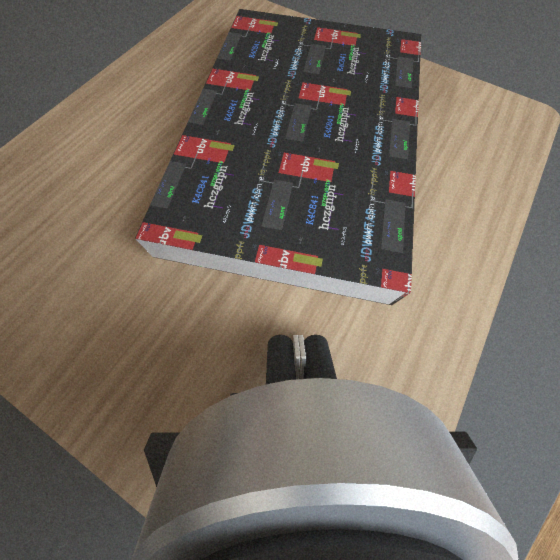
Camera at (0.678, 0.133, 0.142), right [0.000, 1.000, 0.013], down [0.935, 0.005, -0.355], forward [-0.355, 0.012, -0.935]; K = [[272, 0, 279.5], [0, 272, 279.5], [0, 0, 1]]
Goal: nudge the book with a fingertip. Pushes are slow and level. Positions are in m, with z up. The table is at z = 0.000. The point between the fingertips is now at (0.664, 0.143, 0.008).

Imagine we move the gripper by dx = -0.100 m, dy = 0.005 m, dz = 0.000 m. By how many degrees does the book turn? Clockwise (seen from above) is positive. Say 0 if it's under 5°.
0

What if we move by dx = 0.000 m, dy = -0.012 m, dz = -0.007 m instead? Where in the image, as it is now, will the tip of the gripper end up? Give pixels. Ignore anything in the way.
(271, 352)

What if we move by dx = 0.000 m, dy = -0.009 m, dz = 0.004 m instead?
(279, 350)

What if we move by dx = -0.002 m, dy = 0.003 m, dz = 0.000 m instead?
(303, 347)

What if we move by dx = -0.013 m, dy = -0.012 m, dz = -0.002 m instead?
(272, 325)
